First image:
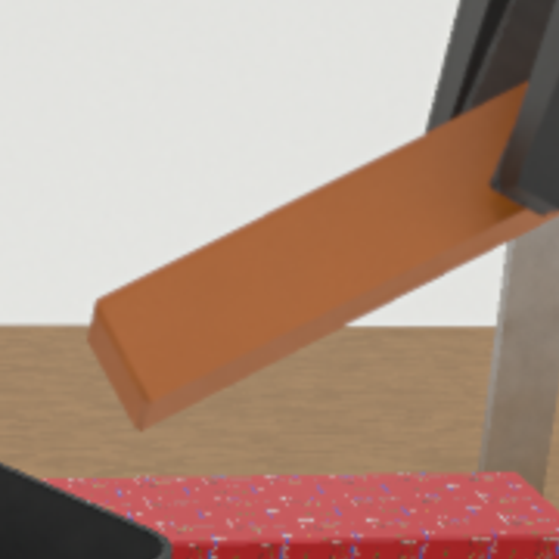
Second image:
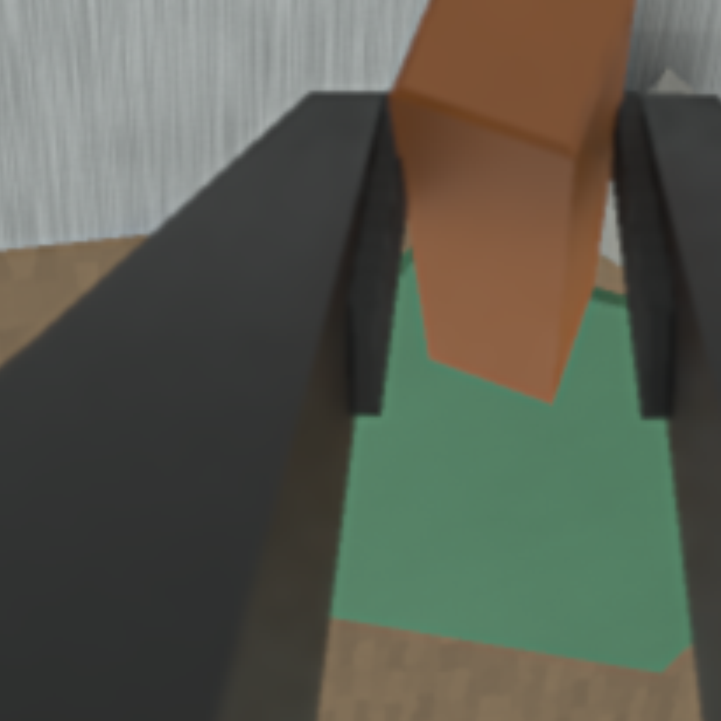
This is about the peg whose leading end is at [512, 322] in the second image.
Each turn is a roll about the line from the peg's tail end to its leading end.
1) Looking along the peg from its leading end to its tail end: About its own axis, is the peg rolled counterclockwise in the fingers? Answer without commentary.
Yes
